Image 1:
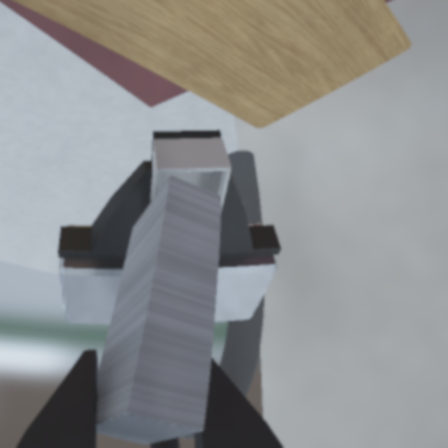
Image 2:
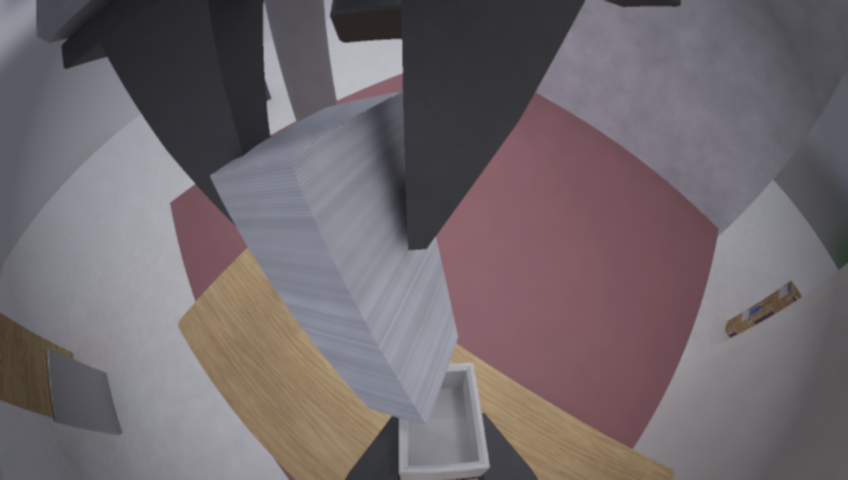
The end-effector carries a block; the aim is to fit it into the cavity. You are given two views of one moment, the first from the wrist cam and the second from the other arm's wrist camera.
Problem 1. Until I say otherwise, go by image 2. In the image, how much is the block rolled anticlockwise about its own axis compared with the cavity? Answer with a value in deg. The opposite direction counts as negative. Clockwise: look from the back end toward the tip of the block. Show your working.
Across its tip, its midline runs from x=388, y=366 to x=444, y=378
Matched to the cavity, that would run from x=386, y=376 to x=445, y=368
So it's rolled about 22° clockwise
Answer: -22

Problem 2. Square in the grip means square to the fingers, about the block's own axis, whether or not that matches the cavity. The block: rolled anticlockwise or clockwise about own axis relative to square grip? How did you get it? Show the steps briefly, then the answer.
Across its tip, its midline runs from x=388, y=366 to x=444, y=378
Square in the fingers, that would run from x=386, y=376 to x=445, y=368
So it's rolled about 22° clockwise
Answer: Clockwise

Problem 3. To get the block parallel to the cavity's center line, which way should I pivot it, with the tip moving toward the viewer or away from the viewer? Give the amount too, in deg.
Toward, 1°

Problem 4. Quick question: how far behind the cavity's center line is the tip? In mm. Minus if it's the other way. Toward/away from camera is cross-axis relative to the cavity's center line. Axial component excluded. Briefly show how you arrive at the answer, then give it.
Image 2: tip at x=415, y=372, cavity at x=440, y=414
Image 1: tip at x=174, y=212, cavity at x=189, y=206
Let g be the gap along the axis, d the offset away from image 2's camera, and s the offset to the right in image 2
s ≈ -8.3 mm
In image 2 it looks 12.2 mm out along the axis: 0.36 g + 0.93 d + 0.1 s = 12.2
In image 1 it looks 1.4 mm out along the axis: 0.76 g - 0.62 d + 0.18 s = 1.4
Solving: g = 11.6 mm, d = 9.5 mm
Answer: 9.5

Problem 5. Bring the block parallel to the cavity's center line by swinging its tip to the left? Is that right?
Yes
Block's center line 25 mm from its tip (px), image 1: x=166, y=272
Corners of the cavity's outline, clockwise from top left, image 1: x=163, y=175, x=223, y=173, x=210, y=232, x=158, y=234
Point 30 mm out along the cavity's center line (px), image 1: x=199, y=271
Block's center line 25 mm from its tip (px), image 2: x=393, y=325
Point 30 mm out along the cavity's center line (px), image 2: x=445, y=371
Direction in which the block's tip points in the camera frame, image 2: [0.20, 0.79, 0.58]
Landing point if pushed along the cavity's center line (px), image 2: x=416, y=388
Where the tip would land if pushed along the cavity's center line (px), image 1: x=171, y=188

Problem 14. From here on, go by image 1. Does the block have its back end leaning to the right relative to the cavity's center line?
No

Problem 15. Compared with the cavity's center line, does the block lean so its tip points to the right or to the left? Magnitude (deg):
Right, 11°
